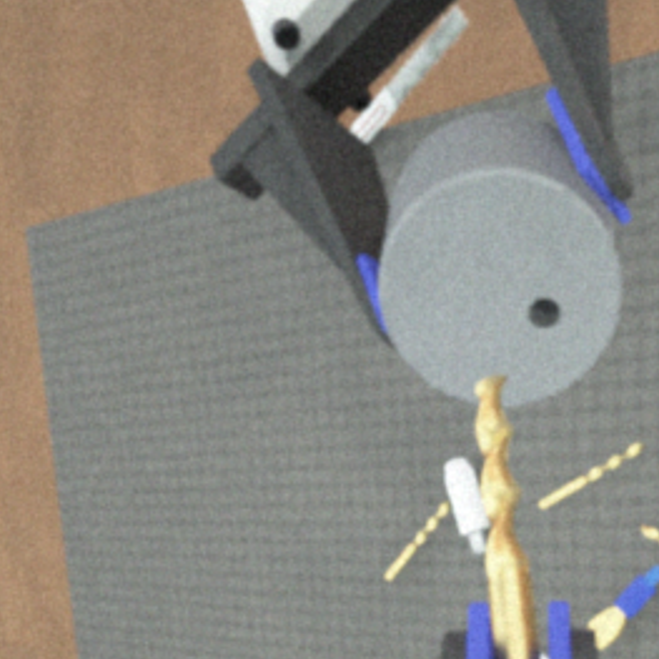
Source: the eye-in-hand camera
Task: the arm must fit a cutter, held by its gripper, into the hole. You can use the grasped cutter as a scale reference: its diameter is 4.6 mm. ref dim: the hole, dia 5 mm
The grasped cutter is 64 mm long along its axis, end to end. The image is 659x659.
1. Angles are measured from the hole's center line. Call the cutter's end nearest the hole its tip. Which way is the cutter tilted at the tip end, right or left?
Left

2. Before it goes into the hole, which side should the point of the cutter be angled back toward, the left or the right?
It should be angled back toward the right.

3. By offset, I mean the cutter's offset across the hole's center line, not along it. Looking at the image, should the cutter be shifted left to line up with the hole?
No

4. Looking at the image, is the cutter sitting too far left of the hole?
Yes

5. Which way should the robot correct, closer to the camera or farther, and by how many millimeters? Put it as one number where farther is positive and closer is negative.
+5 mm
